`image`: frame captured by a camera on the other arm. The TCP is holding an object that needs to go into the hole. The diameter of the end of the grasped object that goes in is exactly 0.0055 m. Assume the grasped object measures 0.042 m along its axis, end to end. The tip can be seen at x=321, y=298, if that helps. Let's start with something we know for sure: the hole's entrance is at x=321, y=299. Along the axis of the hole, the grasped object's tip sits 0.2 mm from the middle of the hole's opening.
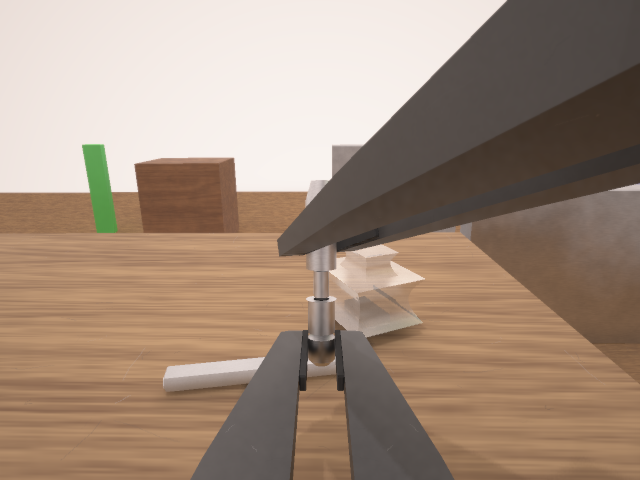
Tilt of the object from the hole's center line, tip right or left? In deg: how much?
0 degrees
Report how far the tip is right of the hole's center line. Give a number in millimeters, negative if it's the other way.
0.0
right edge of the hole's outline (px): x=329, y=298
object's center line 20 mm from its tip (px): x=321, y=243
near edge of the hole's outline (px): x=321, y=300
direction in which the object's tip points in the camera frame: [0.00, 1.00, 0.09]
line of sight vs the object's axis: 77 degrees
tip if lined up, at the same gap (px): x=321, y=298
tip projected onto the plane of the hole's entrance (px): x=321, y=299
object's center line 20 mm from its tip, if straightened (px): x=321, y=243
